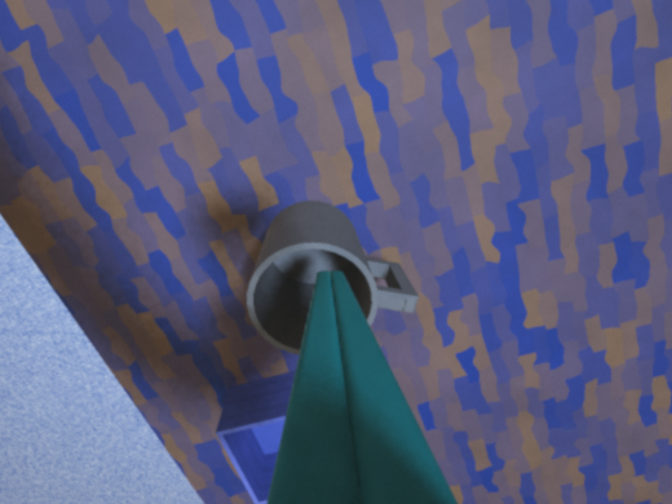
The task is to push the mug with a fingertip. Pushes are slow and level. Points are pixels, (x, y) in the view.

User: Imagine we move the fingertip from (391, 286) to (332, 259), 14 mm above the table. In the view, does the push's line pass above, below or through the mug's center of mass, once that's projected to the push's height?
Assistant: Through it

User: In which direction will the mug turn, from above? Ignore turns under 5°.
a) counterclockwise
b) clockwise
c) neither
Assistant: c
